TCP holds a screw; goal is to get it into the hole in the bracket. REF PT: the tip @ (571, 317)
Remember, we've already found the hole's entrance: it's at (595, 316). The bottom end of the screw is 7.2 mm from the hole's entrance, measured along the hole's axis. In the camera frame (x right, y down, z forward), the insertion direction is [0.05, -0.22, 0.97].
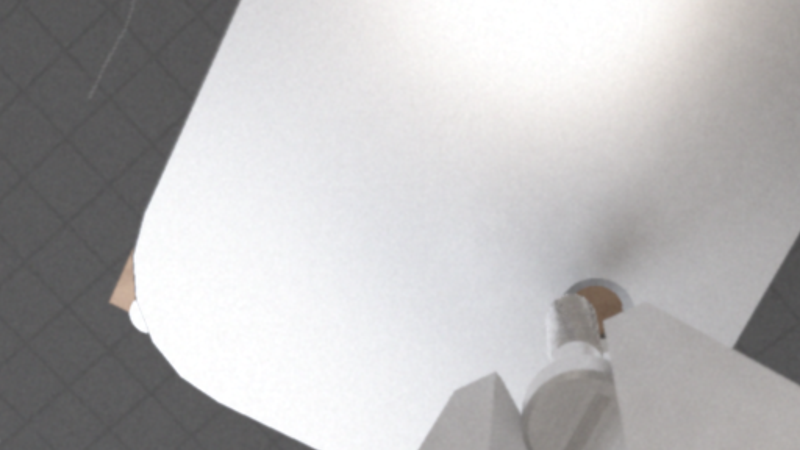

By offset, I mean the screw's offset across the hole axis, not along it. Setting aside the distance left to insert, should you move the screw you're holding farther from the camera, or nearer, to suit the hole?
Farther
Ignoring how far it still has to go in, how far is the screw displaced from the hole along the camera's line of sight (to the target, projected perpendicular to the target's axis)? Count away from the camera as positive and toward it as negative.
-2.5 mm
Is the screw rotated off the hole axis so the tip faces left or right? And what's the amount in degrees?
0°
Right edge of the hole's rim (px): (624, 312)
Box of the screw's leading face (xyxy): [546, 293, 595, 340]
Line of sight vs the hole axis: 17°
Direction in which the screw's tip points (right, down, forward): [0.05, -0.22, 0.97]
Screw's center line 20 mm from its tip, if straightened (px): (577, 374)
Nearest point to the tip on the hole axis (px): (599, 334)
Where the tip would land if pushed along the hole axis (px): (569, 299)
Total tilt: 0°
